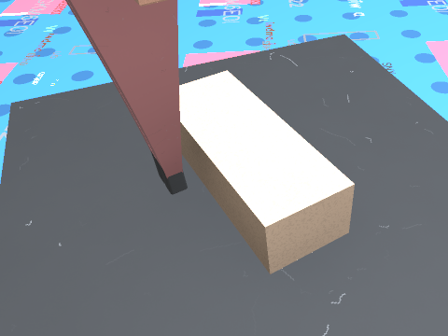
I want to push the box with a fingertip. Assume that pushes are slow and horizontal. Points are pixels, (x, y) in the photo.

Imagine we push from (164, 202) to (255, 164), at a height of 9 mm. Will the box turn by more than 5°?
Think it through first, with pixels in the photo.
In the photo, it goes mostly right.
The center of mass is at (245, 157). Projected to the push's height, it's at (246, 167).
The push's line passes through the center of mass.
Pushing right, through the center of mass, slides it with almost no turn.
Answer: No.
